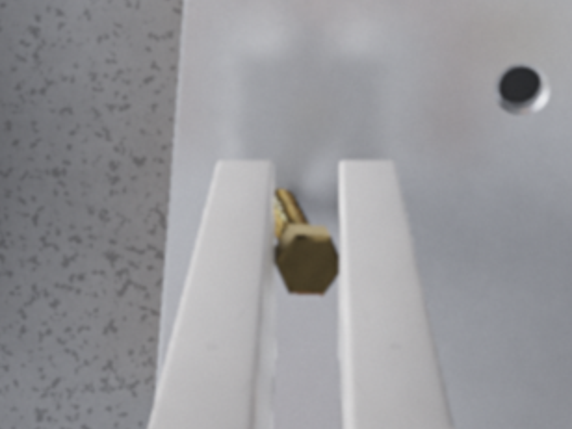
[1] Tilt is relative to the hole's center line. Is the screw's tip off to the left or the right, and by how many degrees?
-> The left, 12°
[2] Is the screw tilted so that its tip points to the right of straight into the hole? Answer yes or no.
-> no
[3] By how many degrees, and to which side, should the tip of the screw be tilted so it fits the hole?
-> 12° to the right
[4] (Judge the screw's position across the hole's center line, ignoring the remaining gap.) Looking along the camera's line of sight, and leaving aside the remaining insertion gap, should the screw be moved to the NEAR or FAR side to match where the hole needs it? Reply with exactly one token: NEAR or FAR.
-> NEAR
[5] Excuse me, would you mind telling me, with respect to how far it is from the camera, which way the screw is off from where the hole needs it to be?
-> Too far from the camera
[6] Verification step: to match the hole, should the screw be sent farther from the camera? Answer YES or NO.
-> NO
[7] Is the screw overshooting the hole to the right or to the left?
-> left
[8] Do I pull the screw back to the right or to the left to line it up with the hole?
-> right
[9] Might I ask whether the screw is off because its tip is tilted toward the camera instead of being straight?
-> No
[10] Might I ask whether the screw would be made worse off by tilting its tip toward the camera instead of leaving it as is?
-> No
